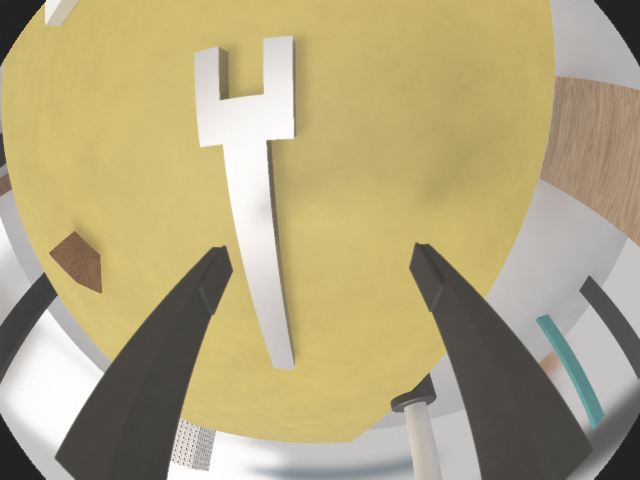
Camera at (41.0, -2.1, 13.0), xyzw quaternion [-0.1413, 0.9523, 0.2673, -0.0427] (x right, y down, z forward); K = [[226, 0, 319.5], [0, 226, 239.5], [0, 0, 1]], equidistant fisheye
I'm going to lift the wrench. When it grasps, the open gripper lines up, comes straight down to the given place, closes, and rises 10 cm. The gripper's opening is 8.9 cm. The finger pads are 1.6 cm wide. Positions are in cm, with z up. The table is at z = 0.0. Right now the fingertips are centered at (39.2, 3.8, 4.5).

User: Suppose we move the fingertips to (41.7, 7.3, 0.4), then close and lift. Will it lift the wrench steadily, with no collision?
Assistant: Yes.
